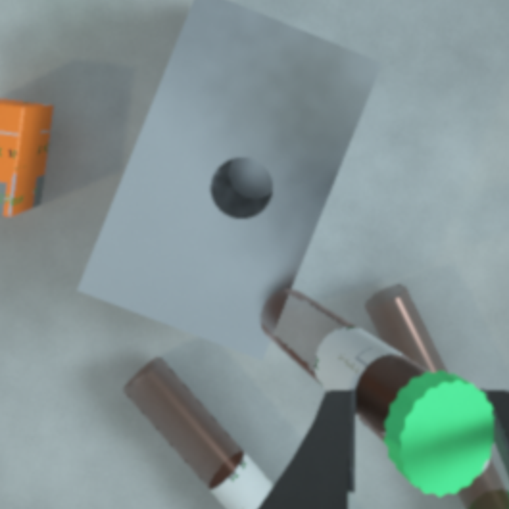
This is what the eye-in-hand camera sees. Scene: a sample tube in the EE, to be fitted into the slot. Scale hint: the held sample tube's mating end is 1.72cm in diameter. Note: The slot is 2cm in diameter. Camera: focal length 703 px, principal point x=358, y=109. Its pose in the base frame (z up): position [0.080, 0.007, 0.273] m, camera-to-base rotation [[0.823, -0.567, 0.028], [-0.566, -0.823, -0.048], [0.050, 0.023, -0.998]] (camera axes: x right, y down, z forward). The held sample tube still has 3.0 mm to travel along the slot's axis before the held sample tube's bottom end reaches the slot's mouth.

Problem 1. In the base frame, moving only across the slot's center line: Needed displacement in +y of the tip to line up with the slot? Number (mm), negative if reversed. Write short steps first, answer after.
Move right ≈ -14.0 mm, along [0.82, -0.57, 0.00]
Move down in the image ≈ -40.4 mm, along [-0.57, -0.82, 0.00]
y: -14.0 × -0.57 + -40.4 × -0.82 = 41.1 mm
So: 41.1
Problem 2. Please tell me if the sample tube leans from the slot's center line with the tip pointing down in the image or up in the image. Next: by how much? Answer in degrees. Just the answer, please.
Down, 3°
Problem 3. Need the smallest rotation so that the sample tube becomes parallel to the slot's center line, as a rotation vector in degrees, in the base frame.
[-10, -19, 0]
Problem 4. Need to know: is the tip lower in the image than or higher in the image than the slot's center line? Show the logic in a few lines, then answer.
Tip at x=285, y=315, slot at x=241, y=188
Gap along the axis ≈ 3.0 mm
Pushed straight in, it lands at x=285, y=312
Its miss has a component of 124.6 px down in the image
Scale that way ≈ 3.09 px/mm
Offset = 124.6 / 3.09 = 40.3 mm
So: Lower
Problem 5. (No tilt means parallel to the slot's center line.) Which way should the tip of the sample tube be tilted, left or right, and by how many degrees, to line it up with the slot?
Right, 21 degrees
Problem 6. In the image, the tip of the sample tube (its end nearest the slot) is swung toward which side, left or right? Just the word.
left
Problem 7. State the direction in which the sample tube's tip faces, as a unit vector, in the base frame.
[-0.33, 0.17, -0.93]
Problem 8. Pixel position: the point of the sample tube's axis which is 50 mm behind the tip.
x=347, y=361
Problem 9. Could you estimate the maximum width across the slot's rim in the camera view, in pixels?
62 px
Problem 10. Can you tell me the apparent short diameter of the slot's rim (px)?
61 px
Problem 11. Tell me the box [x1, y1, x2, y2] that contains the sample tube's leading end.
[262, 290, 308, 339]
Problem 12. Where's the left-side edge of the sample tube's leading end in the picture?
x=262, y=317
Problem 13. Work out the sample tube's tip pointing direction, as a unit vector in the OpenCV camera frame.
[-0.41, 0.03, 0.91]
